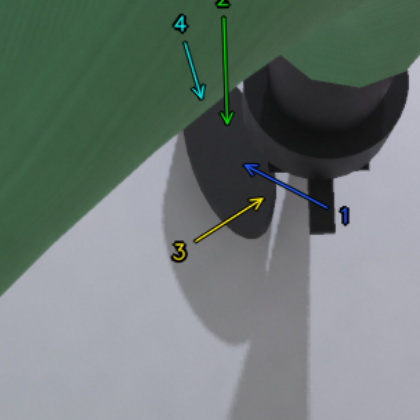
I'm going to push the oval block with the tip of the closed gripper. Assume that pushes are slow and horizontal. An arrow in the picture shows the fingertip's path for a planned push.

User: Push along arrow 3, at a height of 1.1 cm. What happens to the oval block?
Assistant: It slides, and turns counterclockwise by about 35° (seen from above).
